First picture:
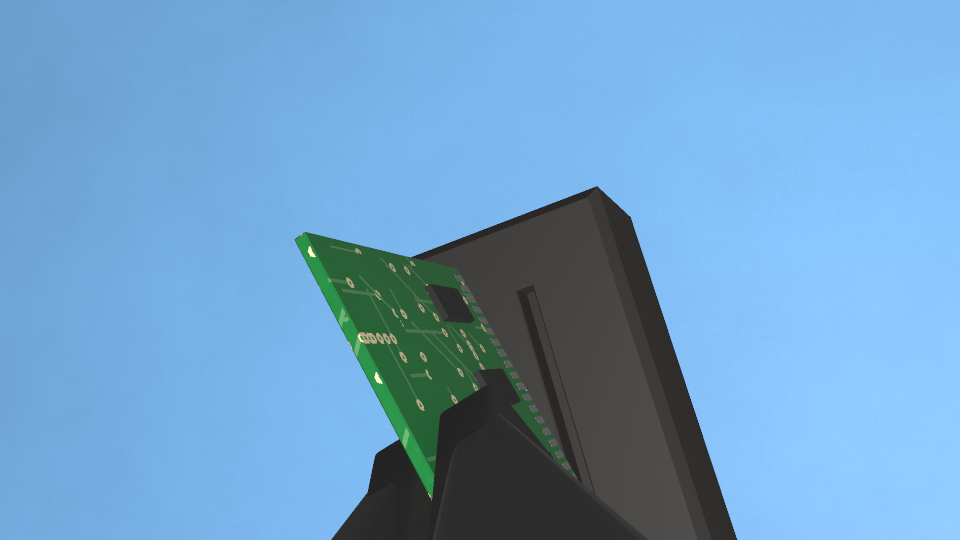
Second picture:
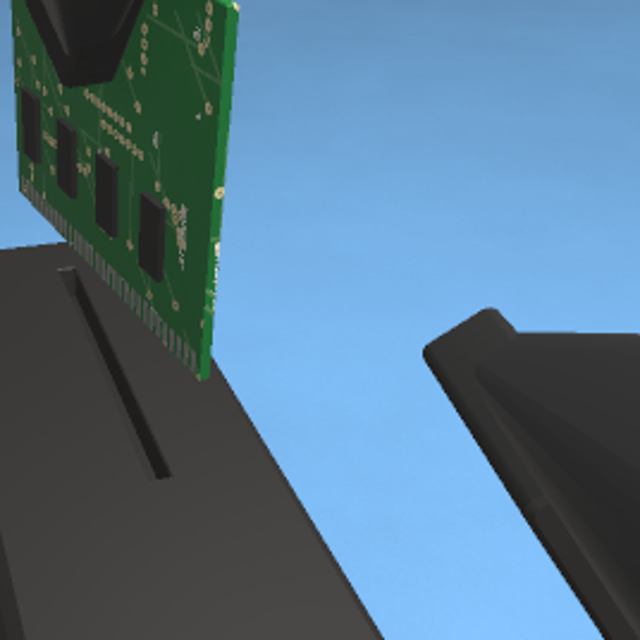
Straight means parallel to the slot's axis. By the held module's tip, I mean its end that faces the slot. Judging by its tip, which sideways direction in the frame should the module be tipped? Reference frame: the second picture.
Right
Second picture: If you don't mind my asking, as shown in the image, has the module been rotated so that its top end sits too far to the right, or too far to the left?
Its top end sits 2° too far to the right.
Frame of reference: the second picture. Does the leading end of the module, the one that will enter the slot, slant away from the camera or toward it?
away
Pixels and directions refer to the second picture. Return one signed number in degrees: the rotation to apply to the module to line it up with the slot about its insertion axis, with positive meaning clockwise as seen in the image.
13
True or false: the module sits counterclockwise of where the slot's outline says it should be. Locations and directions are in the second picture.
True.
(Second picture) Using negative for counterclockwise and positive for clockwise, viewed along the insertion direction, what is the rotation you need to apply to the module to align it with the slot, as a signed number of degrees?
+13°
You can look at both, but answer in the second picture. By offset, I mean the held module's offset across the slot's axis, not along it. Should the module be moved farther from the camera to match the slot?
No
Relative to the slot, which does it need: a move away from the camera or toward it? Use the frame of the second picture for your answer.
toward
